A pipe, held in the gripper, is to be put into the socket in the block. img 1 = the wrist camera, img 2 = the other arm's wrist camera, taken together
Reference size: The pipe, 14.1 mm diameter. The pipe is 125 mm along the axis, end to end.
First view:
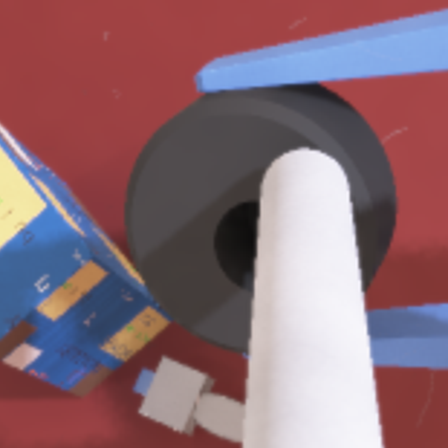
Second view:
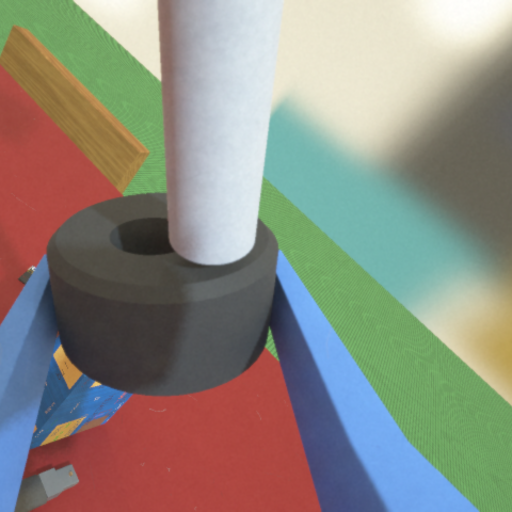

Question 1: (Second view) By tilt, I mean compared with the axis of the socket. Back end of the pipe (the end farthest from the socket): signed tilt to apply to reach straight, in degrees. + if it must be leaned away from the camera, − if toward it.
14°
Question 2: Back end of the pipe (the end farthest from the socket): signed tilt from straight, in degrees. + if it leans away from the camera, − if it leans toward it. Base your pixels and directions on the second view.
-14°
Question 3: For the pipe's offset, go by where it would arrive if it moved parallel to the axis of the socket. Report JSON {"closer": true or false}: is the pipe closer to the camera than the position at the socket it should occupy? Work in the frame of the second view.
{"closer": true}
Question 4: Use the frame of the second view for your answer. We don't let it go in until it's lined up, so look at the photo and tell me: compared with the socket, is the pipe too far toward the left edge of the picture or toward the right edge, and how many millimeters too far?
Toward the right edge, 10.5 mm
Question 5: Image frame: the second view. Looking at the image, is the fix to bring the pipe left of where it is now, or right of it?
The fix is to bring it left.
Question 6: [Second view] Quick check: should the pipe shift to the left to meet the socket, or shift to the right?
It should shift to the left.
